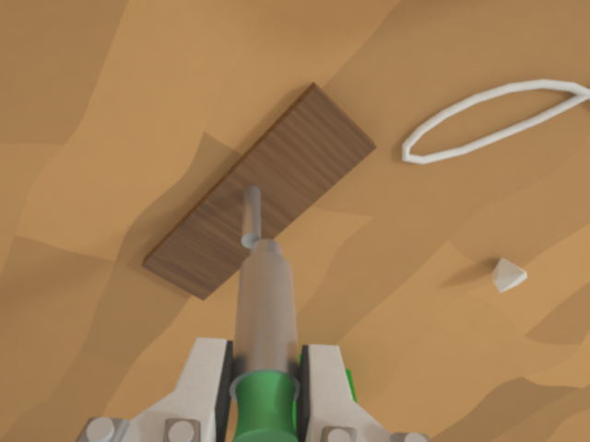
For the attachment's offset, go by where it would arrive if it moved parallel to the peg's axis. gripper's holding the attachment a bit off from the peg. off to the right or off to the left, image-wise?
to the right

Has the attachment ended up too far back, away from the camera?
Yes
